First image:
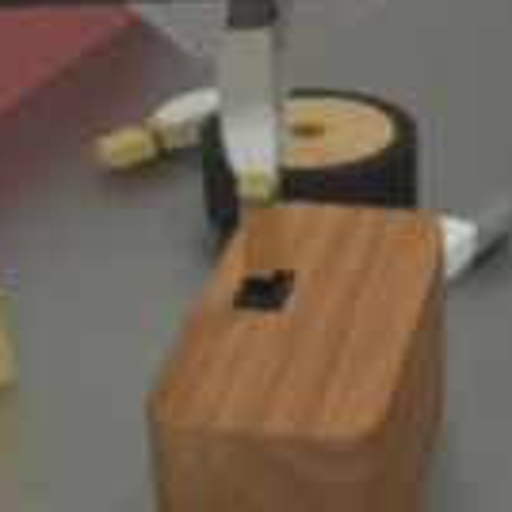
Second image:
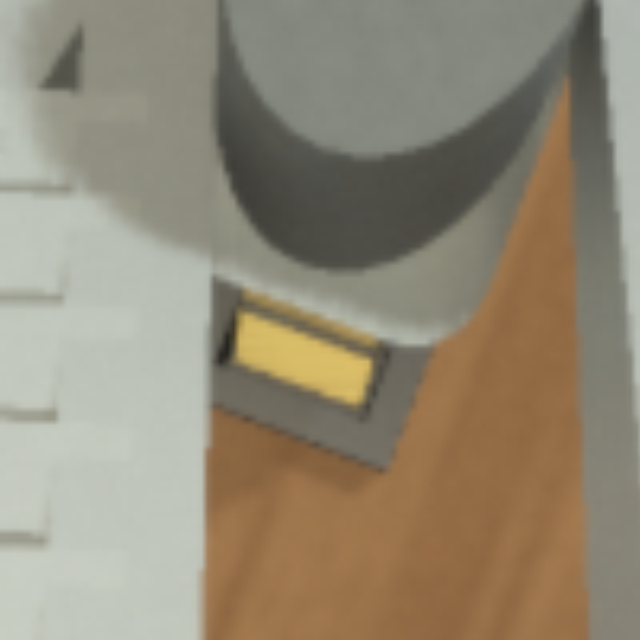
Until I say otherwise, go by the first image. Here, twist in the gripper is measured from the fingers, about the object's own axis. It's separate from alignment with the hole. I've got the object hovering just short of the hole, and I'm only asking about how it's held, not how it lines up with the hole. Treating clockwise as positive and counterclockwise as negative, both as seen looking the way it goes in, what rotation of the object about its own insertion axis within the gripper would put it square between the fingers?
-19°
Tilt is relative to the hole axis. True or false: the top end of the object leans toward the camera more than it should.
False
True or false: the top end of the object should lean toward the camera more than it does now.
True
